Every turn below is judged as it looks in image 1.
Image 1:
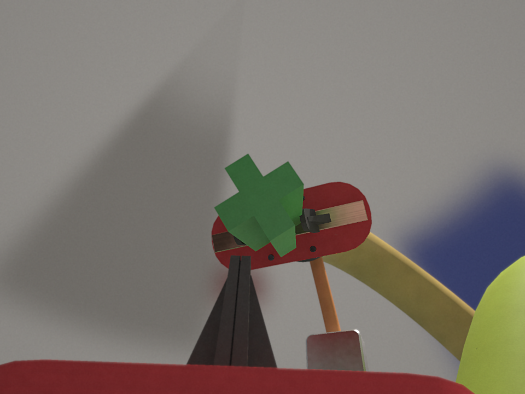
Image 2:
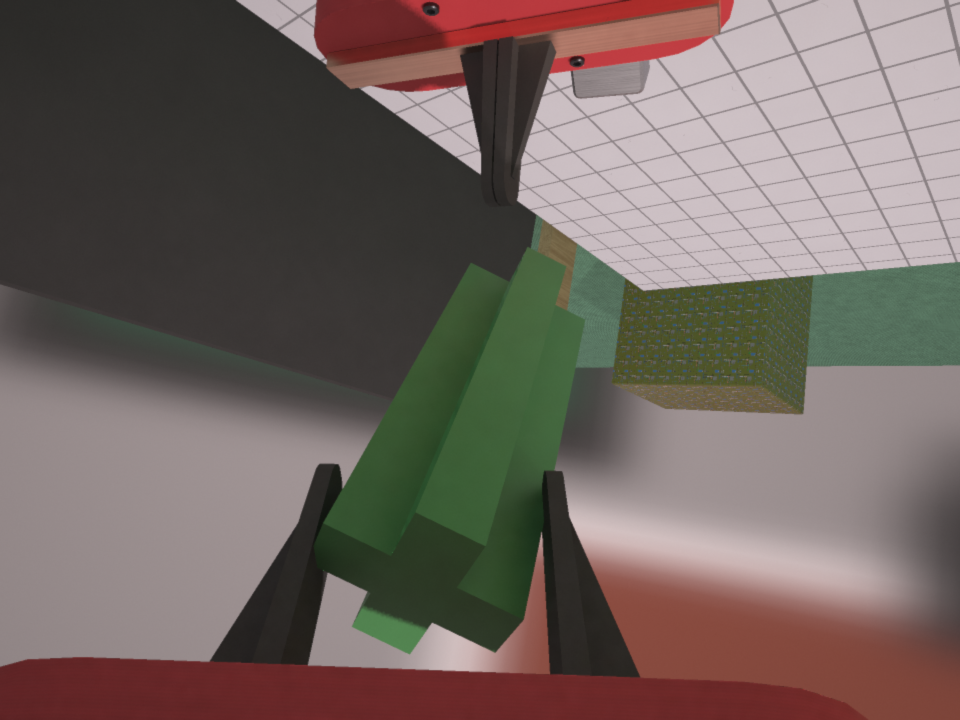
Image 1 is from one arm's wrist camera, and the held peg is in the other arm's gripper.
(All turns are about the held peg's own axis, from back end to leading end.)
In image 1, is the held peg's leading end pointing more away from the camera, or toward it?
toward
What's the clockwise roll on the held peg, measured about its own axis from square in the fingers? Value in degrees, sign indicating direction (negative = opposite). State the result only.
-22
